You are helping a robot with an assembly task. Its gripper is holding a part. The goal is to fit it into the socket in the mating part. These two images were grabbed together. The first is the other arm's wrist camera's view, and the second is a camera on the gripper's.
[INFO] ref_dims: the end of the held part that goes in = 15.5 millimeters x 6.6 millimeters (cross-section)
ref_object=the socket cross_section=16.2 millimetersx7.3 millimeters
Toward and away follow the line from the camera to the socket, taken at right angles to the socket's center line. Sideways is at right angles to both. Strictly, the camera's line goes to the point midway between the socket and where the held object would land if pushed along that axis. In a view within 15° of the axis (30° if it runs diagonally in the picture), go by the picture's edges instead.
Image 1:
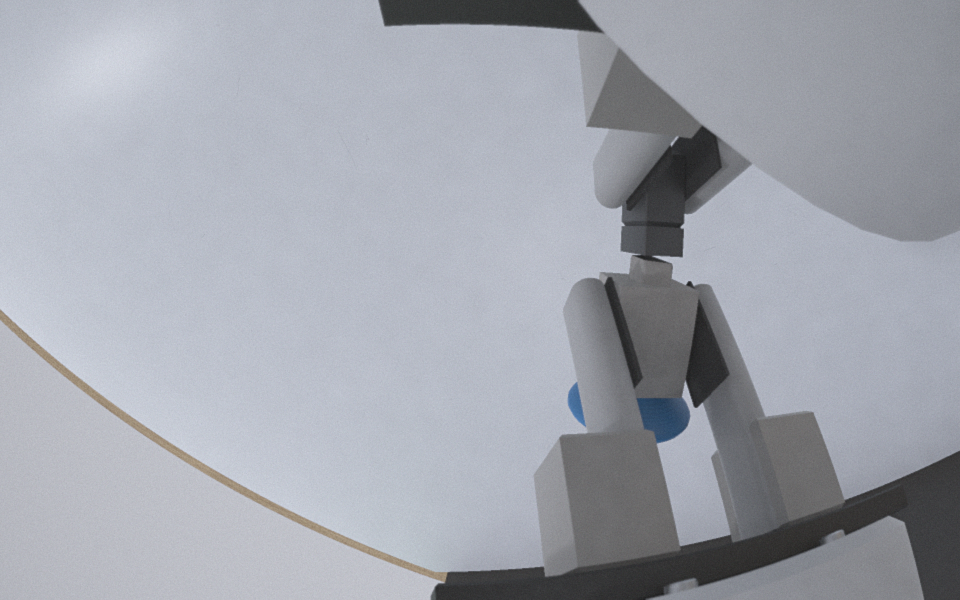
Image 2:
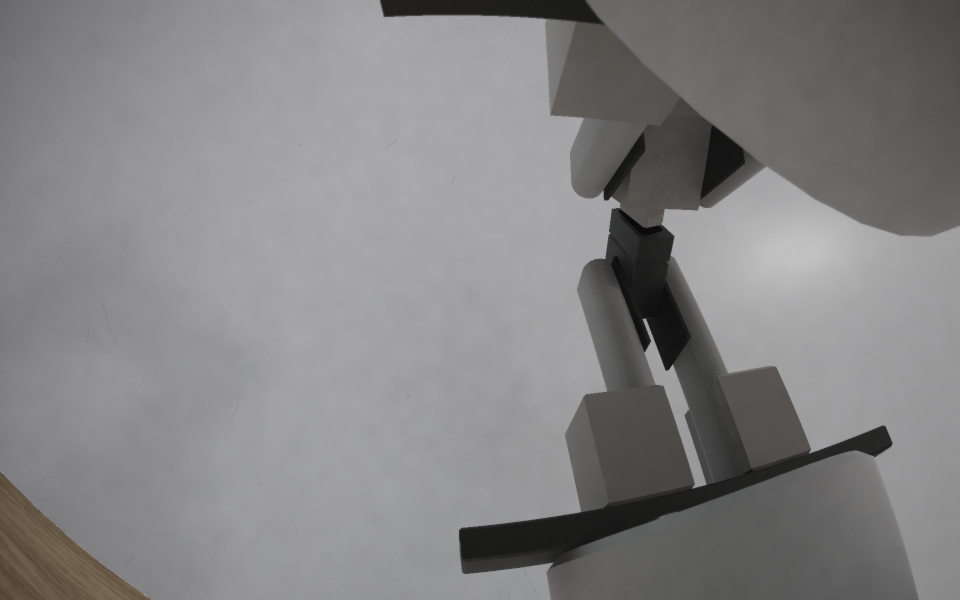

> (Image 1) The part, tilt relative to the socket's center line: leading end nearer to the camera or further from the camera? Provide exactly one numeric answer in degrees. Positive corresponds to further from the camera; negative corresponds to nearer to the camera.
-3

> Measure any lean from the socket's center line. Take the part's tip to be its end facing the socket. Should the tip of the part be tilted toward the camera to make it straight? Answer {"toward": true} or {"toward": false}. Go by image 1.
{"toward": false}
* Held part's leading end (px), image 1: [649, 258]
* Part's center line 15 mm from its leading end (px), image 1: [642, 318]
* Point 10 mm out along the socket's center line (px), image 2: [647, 184]
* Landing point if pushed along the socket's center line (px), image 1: [649, 254]
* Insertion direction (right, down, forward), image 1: [0.02, -0.99, -0.15]
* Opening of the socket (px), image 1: [649, 254]
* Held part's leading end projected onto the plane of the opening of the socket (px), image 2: [641, 221]
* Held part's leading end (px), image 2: [642, 217]
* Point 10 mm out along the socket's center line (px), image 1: [647, 295]

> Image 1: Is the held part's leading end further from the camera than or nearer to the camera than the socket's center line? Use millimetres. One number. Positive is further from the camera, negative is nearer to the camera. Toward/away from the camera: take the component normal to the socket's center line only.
0.0

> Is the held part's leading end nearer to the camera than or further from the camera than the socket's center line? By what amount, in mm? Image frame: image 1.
0.0 mm
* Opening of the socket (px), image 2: [641, 221]
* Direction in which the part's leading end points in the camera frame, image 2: [-0.02, 0.88, 0.47]
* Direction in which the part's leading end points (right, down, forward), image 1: [0.05, -0.97, -0.22]
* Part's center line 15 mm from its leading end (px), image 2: [650, 159]
